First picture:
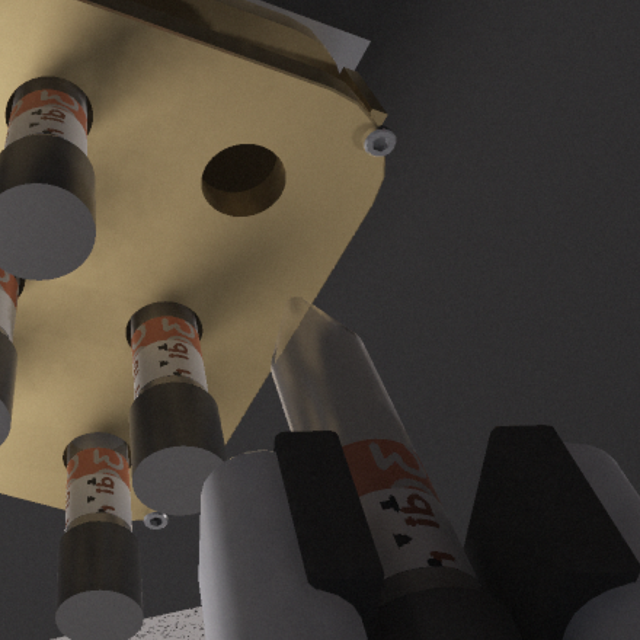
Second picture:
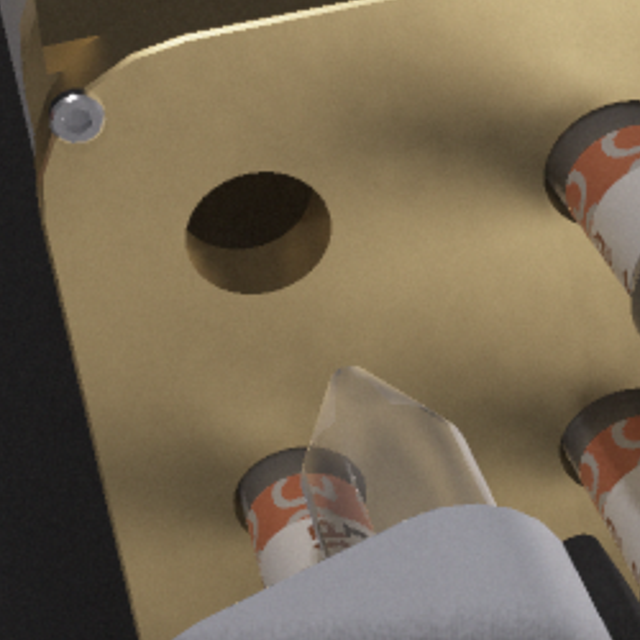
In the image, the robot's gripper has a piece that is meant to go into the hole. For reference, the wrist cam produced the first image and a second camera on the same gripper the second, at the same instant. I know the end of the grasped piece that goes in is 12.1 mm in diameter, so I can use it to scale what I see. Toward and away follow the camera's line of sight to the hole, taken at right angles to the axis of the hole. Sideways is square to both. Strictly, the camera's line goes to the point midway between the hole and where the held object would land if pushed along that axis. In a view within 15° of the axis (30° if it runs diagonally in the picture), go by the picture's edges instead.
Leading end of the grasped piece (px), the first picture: (295, 305)
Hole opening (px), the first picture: (243, 181)
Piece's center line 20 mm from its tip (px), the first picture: (340, 415)
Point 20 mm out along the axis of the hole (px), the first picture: (265, 251)
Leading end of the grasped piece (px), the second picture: (349, 381)
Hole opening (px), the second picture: (258, 234)
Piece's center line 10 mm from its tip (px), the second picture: (382, 464)
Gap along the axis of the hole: 27.8 mm
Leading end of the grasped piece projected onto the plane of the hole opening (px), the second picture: (275, 194)
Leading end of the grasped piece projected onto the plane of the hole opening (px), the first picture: (259, 199)
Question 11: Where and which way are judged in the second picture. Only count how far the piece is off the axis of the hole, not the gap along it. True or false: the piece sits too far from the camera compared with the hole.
False
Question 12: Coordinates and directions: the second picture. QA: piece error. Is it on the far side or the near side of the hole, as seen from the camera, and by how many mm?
Near side, 3.6 mm
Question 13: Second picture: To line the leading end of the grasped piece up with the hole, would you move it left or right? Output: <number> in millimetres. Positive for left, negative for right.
2.9
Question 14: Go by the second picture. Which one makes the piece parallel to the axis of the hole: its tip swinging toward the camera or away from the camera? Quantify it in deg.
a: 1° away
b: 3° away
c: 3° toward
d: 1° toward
c
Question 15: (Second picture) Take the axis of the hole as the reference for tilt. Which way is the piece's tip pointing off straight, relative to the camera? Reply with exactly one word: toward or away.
away
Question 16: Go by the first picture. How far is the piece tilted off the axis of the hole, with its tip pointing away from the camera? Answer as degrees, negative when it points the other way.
-1
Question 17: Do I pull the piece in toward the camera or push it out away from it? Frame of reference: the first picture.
Pull it in toward the camera, 4.3 mm.
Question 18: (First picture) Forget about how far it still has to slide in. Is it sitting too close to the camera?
No
